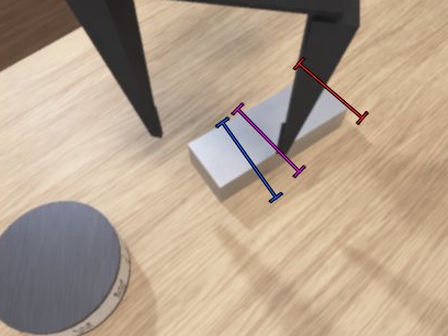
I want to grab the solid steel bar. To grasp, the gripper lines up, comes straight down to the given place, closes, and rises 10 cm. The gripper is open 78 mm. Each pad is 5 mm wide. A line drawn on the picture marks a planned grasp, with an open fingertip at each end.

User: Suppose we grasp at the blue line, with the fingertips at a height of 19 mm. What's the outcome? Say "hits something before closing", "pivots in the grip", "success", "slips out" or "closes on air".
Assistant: pivots in the grip
